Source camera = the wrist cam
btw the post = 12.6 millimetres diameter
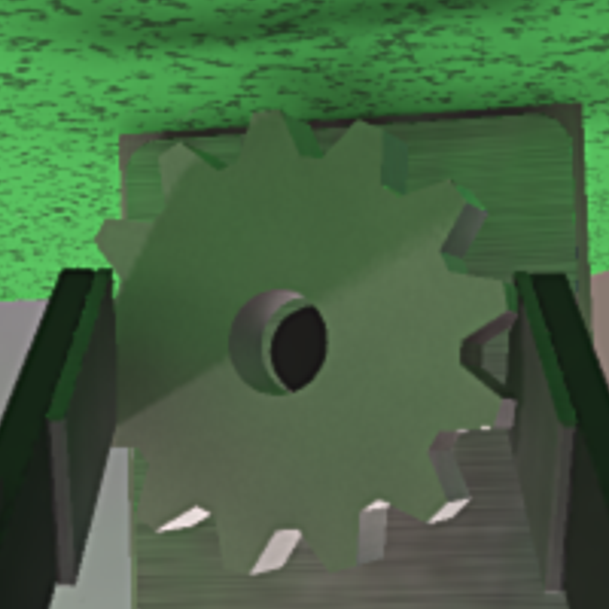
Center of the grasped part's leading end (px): (308, 346)
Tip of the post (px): (315, 351)
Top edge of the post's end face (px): (315, 305)
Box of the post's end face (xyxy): [270, 305, 361, 397]
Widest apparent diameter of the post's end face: 93 px
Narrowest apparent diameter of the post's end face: 91 px
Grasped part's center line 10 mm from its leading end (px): (280, 342)
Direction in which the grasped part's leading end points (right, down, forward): [0.35, 0.04, 0.94]
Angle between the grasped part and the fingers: 32.6 degrees
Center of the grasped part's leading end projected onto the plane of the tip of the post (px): (324, 351)

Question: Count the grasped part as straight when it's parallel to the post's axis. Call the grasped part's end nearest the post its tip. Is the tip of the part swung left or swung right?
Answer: It's swung right.

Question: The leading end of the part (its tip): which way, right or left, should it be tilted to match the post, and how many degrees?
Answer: Left, 10.1°

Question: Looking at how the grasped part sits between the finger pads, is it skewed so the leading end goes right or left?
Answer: Right
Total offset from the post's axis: 0.12 cm
